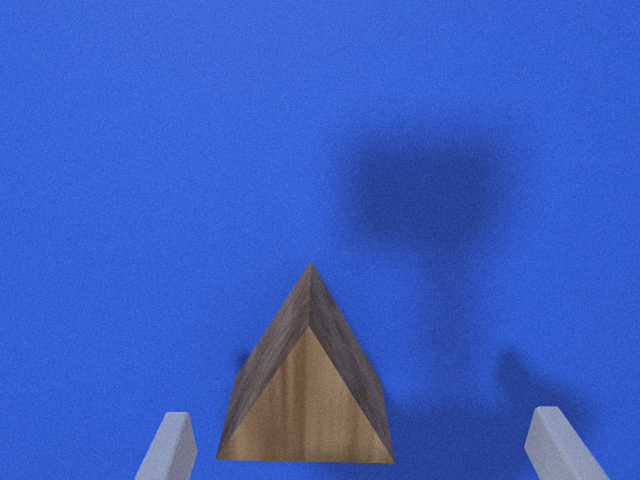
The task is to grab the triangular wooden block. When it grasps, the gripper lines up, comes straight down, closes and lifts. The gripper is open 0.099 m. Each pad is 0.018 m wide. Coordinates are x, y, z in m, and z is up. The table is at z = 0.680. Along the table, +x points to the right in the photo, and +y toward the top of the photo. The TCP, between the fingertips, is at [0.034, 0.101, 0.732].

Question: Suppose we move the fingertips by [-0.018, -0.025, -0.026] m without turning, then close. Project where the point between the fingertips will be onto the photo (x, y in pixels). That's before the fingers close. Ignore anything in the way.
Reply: [304, 419]

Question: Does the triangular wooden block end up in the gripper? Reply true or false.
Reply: true
